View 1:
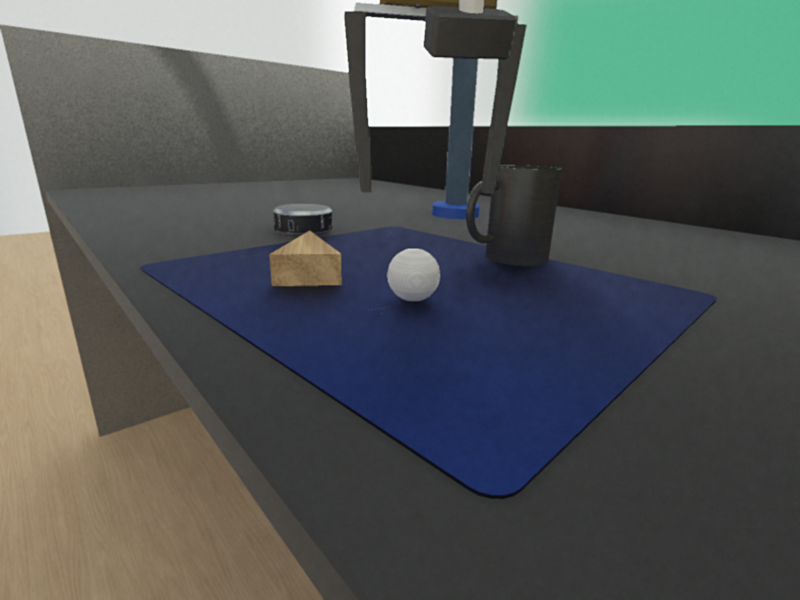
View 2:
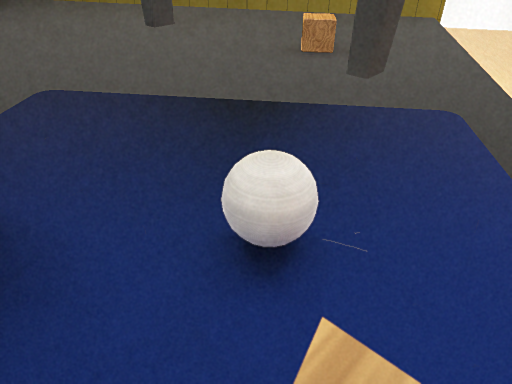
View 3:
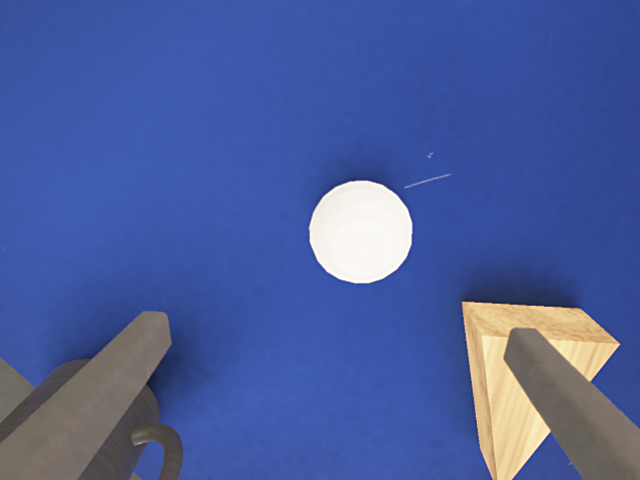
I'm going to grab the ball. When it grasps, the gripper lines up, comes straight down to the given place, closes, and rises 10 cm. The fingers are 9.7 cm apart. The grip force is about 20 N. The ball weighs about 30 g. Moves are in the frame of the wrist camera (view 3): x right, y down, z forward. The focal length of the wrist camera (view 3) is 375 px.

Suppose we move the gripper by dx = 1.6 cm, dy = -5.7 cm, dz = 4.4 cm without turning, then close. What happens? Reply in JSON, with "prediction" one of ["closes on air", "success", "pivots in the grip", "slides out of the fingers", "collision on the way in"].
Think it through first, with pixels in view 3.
Open fingertips: [252, 164] and [492, 172]
Their height above the table: 3.0 cm
Way in: clear.
Between the pads: nothing. They close 0.3 cm to the side of it.
Answer: {"prediction": "closes on air"}
